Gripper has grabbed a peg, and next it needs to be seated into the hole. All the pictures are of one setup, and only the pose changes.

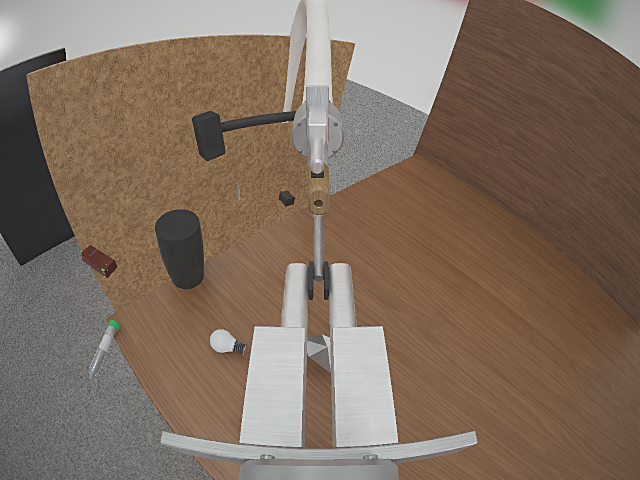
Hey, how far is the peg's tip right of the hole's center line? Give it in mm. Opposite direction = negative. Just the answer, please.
0
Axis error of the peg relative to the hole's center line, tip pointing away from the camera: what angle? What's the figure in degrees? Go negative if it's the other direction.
0
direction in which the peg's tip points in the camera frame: [-0.01, -0.65, 0.76]

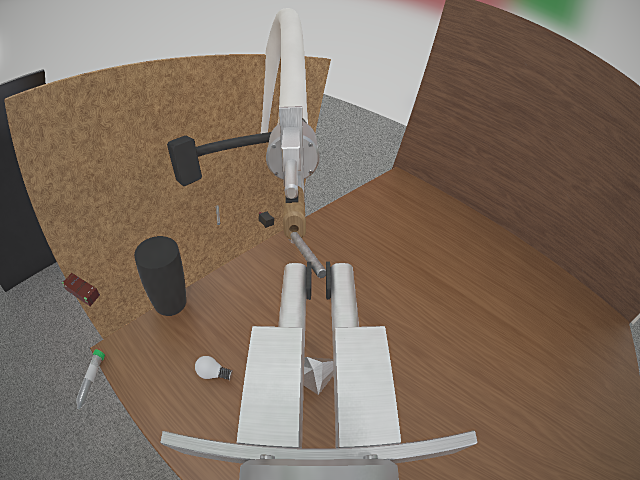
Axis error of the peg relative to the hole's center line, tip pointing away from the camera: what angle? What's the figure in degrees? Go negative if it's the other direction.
13
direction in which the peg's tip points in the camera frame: [-0.36, -0.40, 0.84]

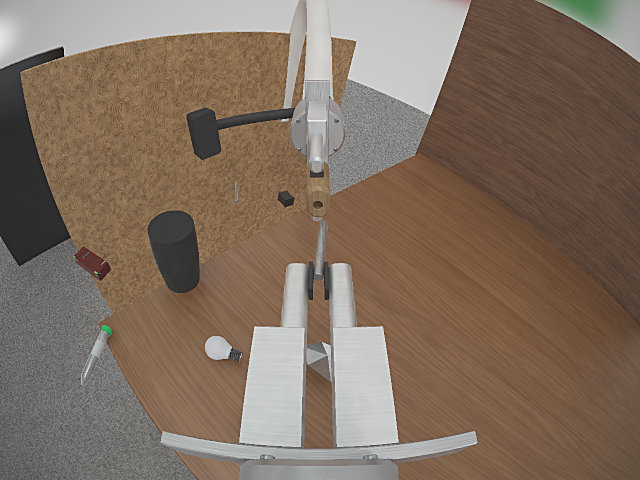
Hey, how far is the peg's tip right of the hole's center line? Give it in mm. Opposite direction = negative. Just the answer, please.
4
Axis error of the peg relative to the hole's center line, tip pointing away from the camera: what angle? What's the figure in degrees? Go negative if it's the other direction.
5
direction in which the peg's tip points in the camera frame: [0.06, -0.59, 0.81]
